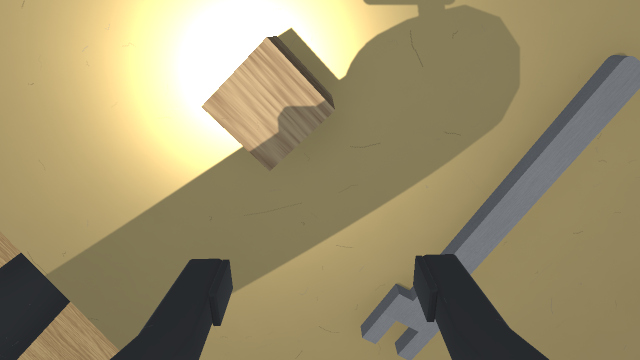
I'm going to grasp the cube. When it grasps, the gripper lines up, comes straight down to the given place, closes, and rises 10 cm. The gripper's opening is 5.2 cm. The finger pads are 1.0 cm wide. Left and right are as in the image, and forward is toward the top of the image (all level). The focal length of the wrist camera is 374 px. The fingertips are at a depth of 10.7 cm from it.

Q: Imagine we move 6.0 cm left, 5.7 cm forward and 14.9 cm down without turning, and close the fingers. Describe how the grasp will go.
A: A finger hits the cube on the way in.

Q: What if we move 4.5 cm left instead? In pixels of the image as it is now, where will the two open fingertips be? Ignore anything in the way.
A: [74, 273] and [256, 270]
